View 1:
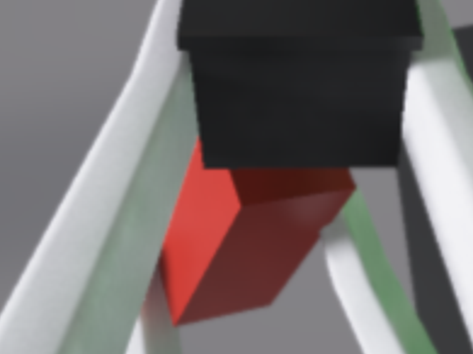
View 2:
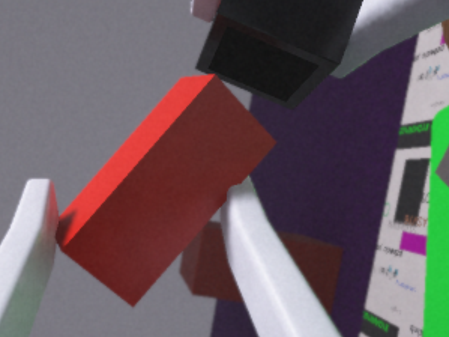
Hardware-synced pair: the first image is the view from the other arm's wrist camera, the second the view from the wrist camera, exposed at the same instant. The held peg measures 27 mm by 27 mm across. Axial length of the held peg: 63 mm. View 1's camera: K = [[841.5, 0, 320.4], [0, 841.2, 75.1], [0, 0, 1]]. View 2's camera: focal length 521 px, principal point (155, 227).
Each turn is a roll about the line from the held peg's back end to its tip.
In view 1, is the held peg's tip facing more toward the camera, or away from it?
Toward
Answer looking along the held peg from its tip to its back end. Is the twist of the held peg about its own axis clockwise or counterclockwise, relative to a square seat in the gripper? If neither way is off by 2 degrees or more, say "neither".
Counterclockwise
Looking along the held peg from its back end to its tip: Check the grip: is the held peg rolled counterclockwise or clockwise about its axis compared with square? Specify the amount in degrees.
21 degrees clockwise
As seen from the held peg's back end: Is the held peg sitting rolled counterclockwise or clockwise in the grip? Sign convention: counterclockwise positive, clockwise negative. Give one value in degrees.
-21
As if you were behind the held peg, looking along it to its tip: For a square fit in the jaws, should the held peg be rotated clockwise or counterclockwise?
Counterclockwise
